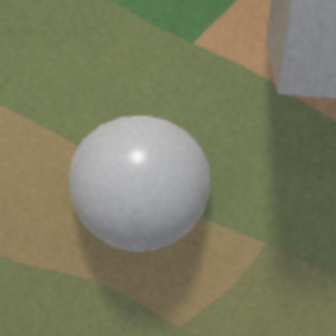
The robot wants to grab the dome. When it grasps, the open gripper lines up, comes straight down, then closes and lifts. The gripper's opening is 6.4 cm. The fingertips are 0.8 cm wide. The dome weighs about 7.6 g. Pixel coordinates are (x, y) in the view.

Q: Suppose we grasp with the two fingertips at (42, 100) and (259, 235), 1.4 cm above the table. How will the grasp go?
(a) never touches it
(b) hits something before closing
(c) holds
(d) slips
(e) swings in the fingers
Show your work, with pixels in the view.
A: Way in: clear.
The fingers overlap it by 0.4 cm from their tips.
They meet a corner or a slope.
That's too steep for friction to hold.
Answer: d
